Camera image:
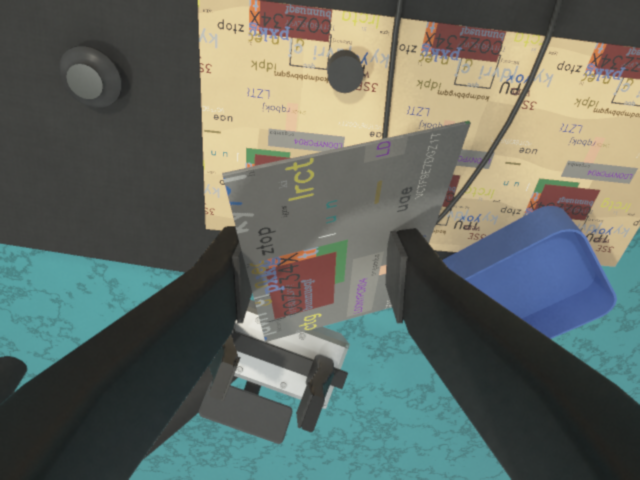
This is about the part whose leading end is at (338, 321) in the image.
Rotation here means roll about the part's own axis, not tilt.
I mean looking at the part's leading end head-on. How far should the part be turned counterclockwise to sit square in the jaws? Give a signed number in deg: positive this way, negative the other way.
17
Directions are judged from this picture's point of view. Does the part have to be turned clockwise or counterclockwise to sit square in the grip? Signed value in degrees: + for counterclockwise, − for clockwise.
-17
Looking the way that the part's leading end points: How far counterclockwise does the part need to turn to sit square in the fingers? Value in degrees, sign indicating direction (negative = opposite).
-17
